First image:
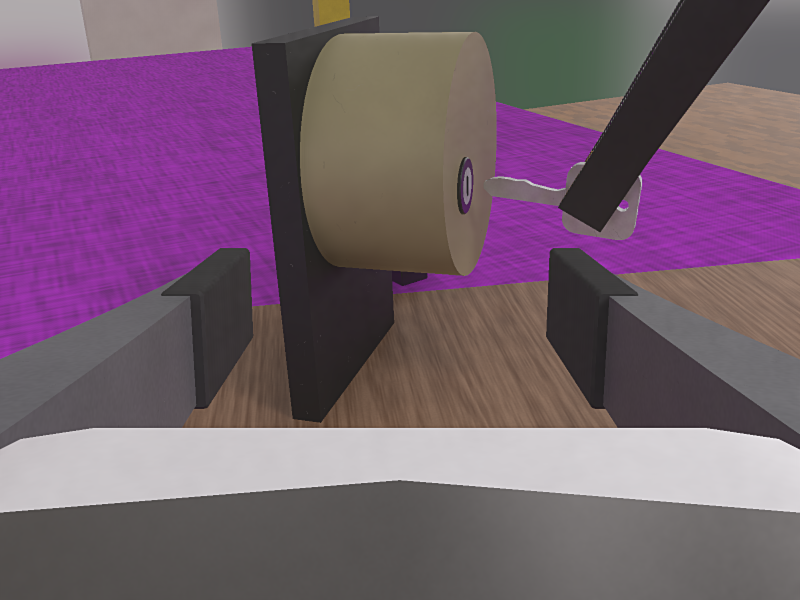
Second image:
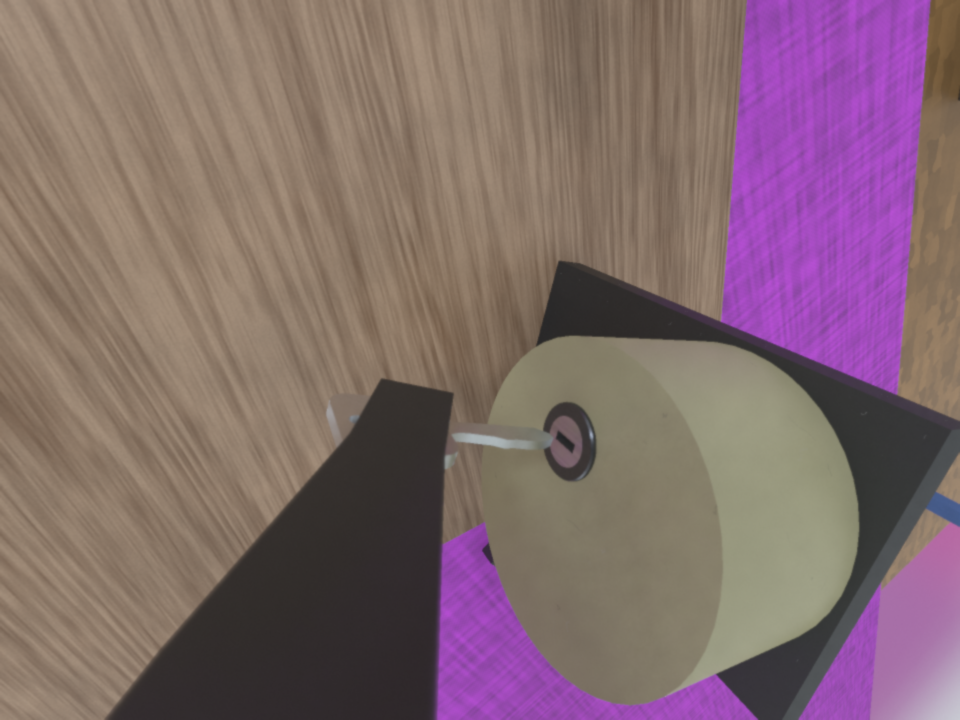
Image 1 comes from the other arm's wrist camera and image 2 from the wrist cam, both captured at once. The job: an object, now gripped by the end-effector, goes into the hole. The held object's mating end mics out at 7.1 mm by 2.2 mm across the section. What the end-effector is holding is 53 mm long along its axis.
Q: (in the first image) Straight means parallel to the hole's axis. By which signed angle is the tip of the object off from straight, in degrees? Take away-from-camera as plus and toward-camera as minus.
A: +4°

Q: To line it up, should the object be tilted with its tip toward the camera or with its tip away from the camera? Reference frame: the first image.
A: Tilt it 4° with its tip toward the camera.

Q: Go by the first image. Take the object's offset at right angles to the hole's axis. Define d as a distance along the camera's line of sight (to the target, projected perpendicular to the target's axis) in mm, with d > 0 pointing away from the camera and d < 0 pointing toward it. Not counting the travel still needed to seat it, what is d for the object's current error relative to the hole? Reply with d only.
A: -2

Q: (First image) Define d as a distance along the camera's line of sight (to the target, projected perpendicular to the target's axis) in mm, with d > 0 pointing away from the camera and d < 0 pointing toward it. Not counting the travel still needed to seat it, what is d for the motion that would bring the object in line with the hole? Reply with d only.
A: 2

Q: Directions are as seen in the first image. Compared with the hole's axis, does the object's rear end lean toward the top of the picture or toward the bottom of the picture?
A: Down

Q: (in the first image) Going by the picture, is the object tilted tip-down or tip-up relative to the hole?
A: tip-up

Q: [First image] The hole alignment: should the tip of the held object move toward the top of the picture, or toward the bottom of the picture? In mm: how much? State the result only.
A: 1 mm down
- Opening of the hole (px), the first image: (467, 185)
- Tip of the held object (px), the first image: (484, 184)
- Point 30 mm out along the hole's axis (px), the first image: (552, 189)
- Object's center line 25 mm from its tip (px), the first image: (554, 194)
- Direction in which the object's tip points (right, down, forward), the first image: [-0.92, -0.19, 0.33]
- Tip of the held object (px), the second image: (549, 439)
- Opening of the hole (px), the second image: (565, 441)
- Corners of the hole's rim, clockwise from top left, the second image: (558, 429), (575, 444), (572, 453), (555, 438)
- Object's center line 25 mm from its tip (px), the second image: (458, 433)
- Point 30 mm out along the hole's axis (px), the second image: (462, 450)
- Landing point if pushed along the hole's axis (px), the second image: (570, 437)
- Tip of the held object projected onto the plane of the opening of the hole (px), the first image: (466, 183)

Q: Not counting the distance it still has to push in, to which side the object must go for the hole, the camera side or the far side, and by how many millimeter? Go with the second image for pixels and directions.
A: To the far side, 2 mm.
